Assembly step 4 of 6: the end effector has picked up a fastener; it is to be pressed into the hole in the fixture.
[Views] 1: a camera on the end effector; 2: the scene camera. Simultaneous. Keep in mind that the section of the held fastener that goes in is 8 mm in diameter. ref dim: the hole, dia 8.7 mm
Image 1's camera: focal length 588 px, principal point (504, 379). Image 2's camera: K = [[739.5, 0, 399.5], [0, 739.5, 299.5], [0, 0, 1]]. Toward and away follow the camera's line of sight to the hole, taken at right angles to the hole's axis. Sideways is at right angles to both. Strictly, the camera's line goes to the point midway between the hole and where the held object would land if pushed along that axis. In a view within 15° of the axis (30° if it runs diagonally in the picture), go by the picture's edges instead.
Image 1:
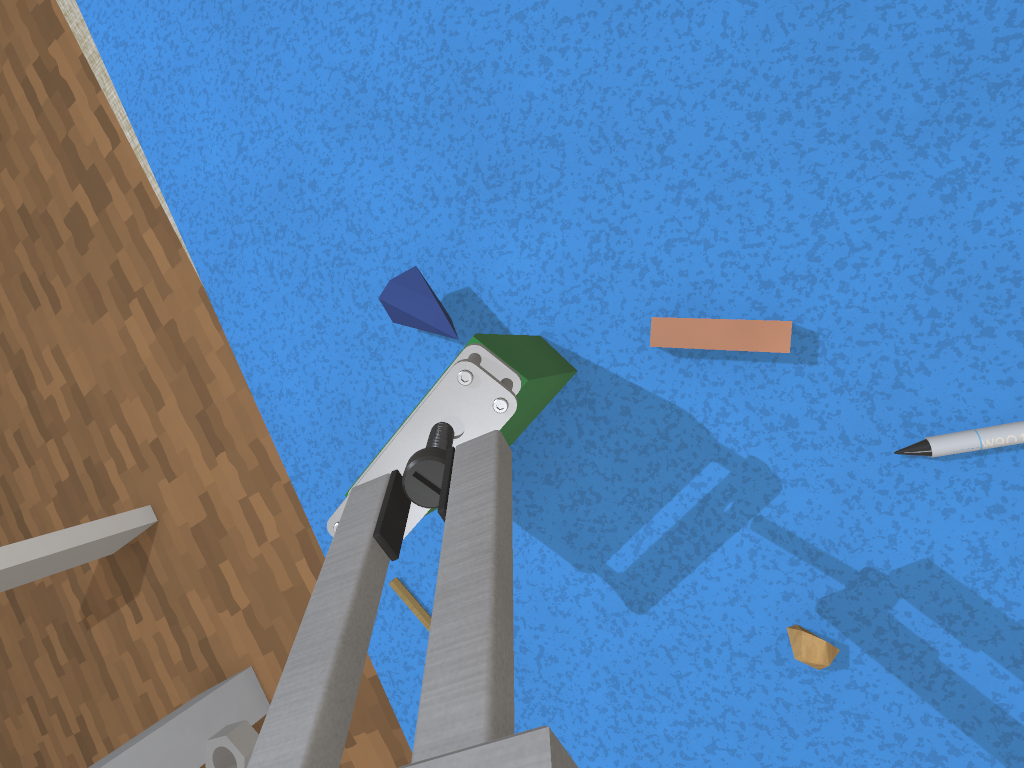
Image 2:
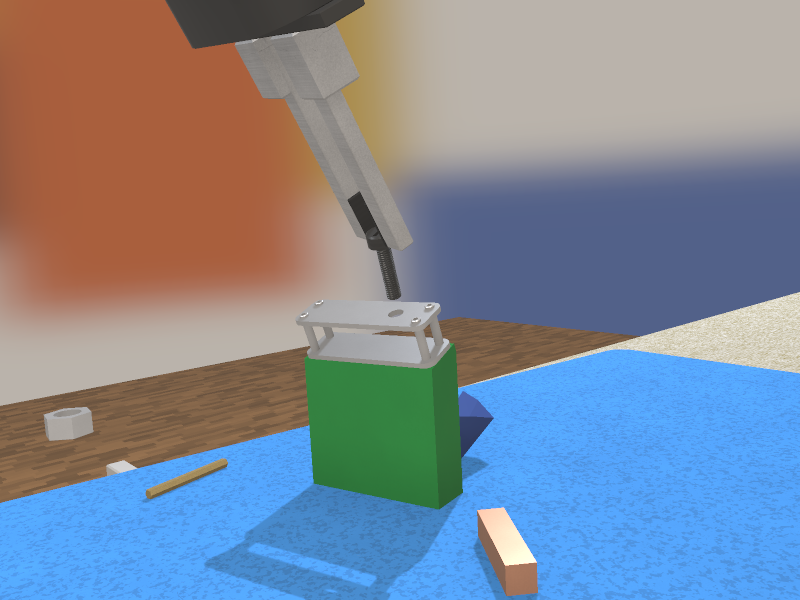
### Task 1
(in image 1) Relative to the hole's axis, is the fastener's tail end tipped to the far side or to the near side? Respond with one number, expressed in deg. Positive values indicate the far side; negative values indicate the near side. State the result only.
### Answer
-5

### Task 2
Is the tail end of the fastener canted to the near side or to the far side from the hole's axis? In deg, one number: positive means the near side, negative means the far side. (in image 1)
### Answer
5

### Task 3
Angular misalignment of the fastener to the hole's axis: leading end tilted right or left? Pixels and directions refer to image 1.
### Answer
left
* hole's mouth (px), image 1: (452, 427)
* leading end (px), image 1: (442, 432)
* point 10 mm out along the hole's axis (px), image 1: (447, 438)
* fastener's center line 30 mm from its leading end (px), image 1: (433, 469)
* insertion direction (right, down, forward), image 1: [0.09, -0.30, 0.95]
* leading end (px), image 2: (394, 296)
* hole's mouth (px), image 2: (395, 313)
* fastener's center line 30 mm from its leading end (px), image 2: (383, 247)
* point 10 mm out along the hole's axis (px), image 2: (391, 297)
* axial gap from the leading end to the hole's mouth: 9.2 mm
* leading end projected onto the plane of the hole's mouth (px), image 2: (398, 311)
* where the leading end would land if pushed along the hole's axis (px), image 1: (447, 422)

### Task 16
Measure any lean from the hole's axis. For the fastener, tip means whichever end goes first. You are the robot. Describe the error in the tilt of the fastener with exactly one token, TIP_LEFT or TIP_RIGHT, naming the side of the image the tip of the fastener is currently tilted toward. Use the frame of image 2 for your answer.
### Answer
TIP_LEFT
